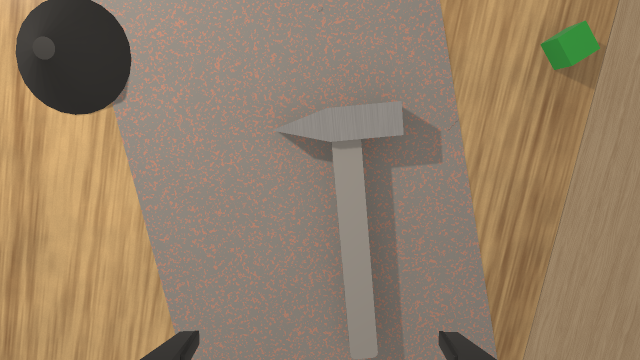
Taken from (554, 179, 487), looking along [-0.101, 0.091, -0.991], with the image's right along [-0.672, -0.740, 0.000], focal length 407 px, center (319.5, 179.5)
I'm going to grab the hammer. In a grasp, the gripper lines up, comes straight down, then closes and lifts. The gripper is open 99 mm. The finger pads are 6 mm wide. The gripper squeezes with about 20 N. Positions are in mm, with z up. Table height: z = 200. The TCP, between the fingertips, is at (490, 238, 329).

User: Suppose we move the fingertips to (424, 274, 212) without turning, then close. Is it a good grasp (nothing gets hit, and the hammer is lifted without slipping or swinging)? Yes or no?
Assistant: No

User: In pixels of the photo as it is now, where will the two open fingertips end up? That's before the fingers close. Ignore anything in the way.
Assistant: (274, 349) and (411, 349)

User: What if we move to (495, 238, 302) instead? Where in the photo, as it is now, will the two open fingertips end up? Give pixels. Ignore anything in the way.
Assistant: (207, 300) and (415, 300)

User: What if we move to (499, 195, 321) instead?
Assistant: (261, 247) and (496, 248)

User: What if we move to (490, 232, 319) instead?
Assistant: (214, 317) and (441, 318)

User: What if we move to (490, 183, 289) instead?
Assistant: (301, 226) and (499, 226)
